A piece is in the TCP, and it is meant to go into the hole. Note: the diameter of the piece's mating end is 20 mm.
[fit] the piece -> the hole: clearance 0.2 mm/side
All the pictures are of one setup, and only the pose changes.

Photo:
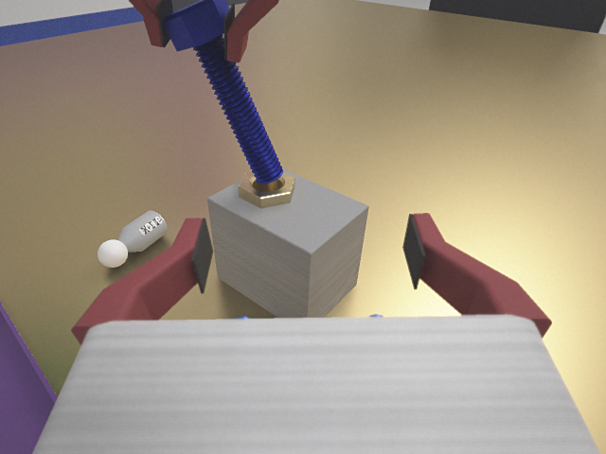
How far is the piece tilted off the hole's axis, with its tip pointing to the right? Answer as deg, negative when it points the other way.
21
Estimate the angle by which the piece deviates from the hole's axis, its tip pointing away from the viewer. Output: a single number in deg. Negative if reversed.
-4
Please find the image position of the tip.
x=270, y=176

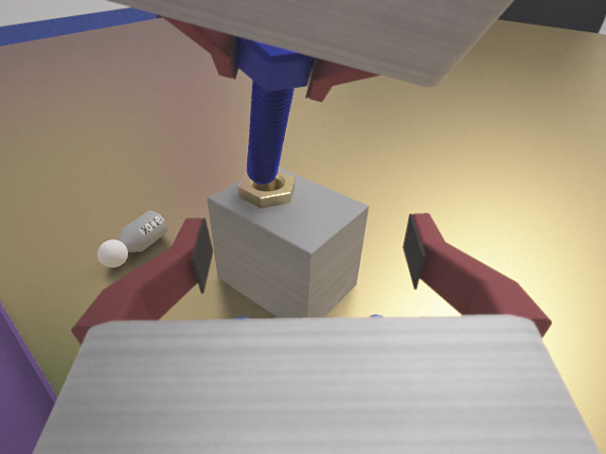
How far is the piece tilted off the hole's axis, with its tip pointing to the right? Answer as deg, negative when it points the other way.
-5
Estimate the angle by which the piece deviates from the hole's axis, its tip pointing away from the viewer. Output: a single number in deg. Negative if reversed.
29
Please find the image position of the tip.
x=261, y=171

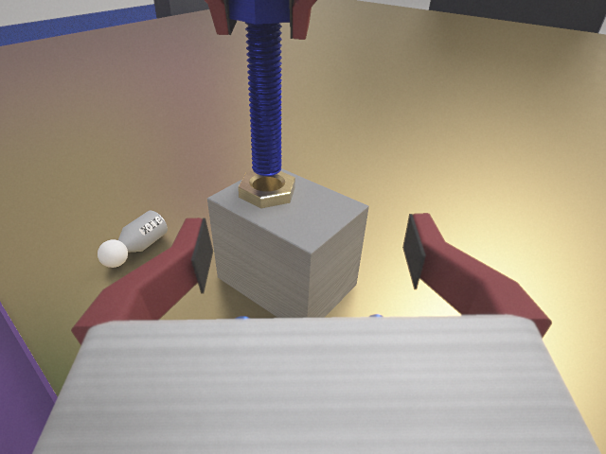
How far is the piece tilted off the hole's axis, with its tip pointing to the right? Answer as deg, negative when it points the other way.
0
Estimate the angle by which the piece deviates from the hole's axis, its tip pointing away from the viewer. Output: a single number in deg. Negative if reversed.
0
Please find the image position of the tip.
x=267, y=169
